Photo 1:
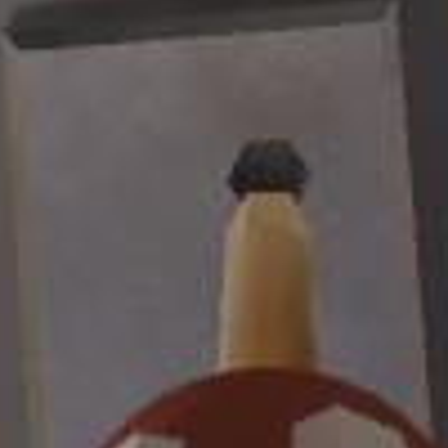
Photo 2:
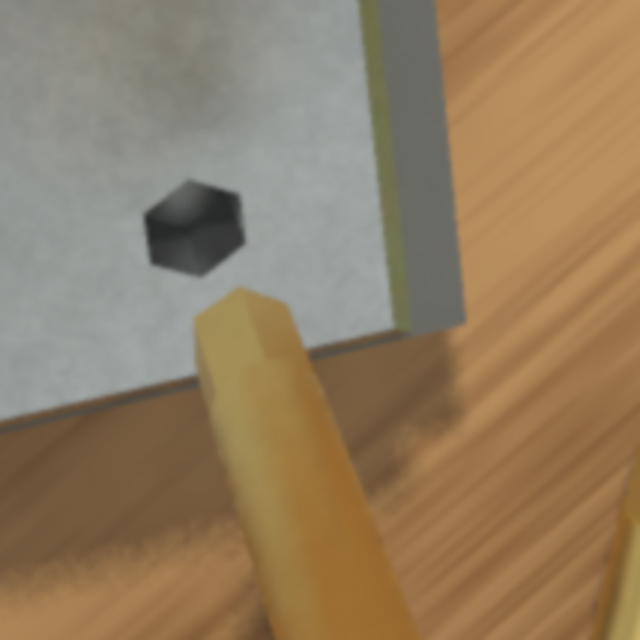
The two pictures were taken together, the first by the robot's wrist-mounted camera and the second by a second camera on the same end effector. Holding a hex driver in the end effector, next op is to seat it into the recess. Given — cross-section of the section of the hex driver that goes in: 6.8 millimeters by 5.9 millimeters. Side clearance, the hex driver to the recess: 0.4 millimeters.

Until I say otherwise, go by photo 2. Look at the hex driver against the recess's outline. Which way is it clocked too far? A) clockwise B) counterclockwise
A
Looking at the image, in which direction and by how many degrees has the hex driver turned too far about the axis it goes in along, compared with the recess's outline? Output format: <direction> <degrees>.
clockwise 5
